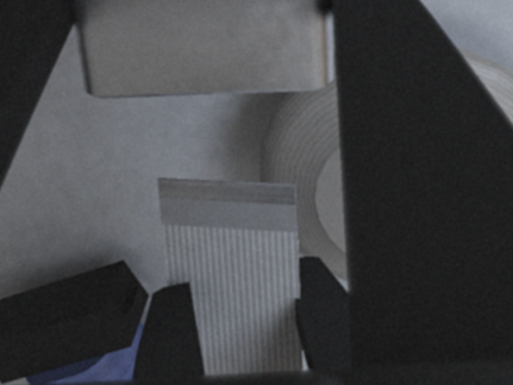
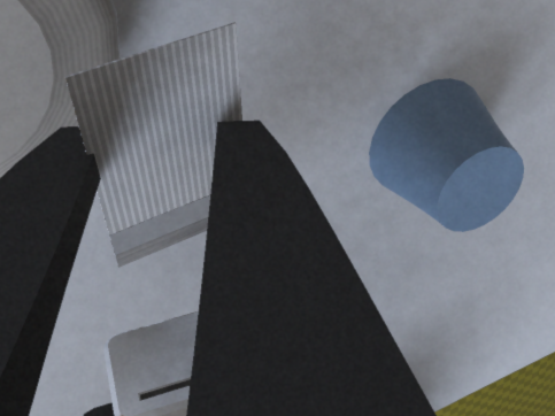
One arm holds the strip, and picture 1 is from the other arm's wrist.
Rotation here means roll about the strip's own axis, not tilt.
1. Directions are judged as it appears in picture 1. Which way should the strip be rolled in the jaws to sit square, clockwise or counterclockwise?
Counterclockwise
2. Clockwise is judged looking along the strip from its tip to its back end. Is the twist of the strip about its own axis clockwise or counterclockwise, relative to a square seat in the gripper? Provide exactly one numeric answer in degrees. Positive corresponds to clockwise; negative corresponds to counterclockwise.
26
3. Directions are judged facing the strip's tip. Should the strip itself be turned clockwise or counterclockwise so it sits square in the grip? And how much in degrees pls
Counterclockwise, 26°
